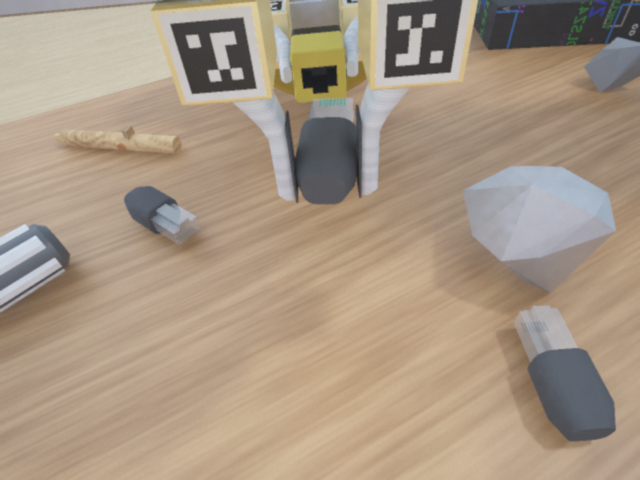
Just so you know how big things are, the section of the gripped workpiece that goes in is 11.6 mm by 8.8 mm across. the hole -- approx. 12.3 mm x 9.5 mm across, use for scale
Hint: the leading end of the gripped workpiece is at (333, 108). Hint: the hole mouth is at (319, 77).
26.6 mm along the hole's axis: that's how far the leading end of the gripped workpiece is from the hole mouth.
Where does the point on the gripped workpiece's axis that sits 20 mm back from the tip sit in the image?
(328, 149)
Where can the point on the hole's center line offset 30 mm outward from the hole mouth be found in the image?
(322, 121)
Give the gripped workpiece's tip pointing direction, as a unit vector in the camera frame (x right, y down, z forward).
[0.09, -0.76, 0.65]
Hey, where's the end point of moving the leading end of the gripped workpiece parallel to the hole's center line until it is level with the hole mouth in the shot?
(329, 70)
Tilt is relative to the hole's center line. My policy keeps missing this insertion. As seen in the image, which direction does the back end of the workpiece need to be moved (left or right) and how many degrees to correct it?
Right, 7 degrees
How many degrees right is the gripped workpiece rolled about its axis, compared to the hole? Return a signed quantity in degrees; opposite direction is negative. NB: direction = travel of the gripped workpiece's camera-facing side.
0
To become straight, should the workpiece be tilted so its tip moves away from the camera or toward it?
It should be tilted so its tip moves away from the camera.
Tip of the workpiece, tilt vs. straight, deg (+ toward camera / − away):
3°
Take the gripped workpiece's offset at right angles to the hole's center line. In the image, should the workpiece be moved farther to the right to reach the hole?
No
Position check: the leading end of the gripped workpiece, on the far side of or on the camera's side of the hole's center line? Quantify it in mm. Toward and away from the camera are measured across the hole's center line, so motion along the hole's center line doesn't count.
camera's side, 2 mm
